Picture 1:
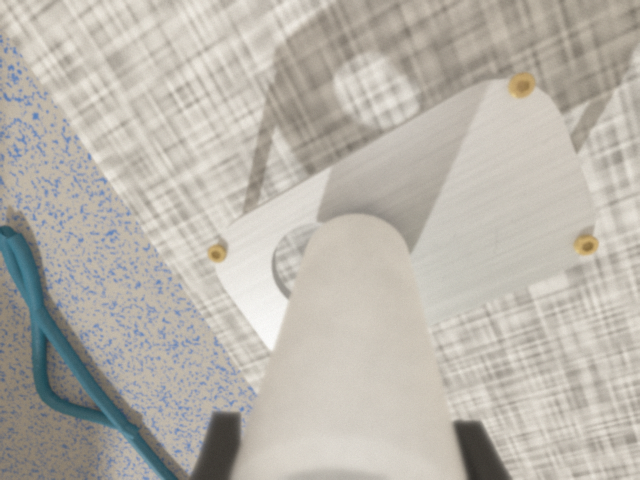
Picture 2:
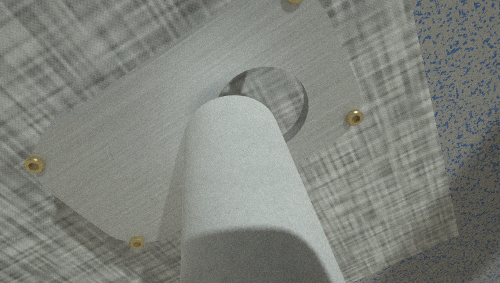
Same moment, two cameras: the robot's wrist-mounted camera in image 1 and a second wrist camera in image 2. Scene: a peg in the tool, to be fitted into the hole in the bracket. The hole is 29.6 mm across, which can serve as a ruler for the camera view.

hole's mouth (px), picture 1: (321, 270)
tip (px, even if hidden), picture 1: (356, 260)
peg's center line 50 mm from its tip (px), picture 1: (351, 395)
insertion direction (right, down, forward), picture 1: [0.11, -0.38, 0.92]
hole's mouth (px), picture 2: (262, 112)
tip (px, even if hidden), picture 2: (231, 134)
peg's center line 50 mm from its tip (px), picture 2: (258, 276)
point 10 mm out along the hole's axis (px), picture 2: (269, 128)
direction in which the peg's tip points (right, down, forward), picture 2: [-0.15, -0.54, 0.83]
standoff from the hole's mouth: 3.2 mm
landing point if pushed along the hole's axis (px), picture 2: (230, 129)
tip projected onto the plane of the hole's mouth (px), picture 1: (356, 255)

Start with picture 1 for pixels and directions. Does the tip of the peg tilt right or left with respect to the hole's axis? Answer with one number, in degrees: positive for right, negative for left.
-1

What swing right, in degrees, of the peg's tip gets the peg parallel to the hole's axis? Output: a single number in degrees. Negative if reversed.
1

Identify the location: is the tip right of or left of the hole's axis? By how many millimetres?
right, 9.4 mm

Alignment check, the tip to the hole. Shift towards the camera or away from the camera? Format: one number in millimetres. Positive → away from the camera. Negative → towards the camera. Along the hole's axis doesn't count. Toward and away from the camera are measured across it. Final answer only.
6.5

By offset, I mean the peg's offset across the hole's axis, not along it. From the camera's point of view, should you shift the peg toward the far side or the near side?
The far side

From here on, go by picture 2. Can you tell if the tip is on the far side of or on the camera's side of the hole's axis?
far side
